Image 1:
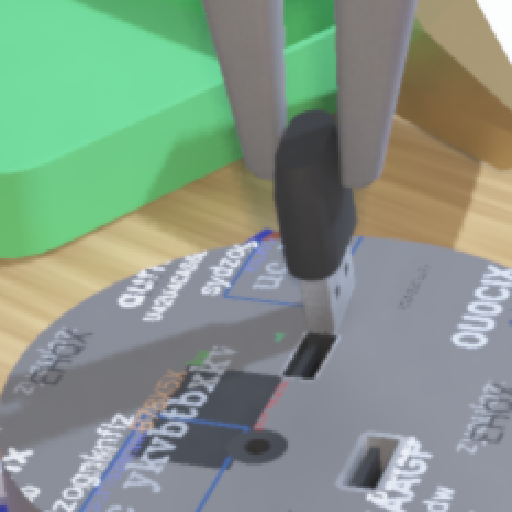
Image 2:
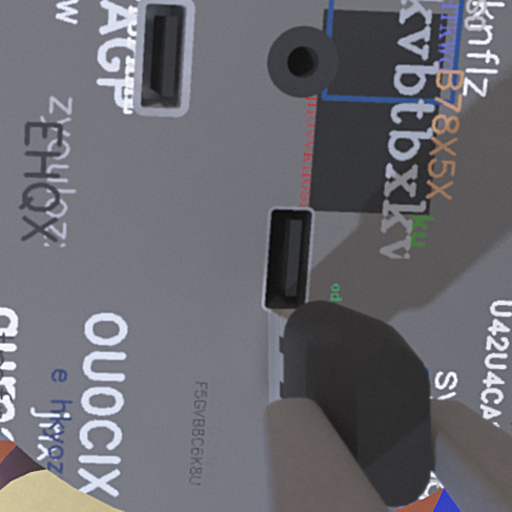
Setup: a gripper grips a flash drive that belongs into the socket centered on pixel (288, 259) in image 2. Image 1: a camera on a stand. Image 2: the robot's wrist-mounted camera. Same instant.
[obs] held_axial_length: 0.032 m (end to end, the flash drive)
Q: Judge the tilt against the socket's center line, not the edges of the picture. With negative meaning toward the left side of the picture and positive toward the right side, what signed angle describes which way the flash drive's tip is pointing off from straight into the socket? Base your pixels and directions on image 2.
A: -2°
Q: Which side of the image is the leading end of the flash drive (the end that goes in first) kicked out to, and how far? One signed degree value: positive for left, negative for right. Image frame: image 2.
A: 2°
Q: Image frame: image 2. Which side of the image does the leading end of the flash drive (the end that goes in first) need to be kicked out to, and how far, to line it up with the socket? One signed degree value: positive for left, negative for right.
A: -2°
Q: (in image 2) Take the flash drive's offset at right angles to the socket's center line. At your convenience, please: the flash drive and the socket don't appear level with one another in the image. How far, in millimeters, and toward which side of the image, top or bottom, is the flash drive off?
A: Toward the bottom, 12.1 mm
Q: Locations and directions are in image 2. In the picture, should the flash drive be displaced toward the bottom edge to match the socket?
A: No
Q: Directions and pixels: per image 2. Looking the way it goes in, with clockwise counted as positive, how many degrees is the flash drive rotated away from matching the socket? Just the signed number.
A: -2
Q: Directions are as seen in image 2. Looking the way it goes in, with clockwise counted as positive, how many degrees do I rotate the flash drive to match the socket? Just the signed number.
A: +2
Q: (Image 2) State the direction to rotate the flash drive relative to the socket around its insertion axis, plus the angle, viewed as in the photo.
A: clockwise, 2°
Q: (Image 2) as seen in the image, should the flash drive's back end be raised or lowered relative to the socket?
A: it should be lowered.
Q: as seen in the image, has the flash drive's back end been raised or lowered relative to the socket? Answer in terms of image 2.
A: it's been raised.
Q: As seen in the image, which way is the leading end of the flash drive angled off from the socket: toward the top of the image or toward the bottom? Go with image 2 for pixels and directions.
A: bottom
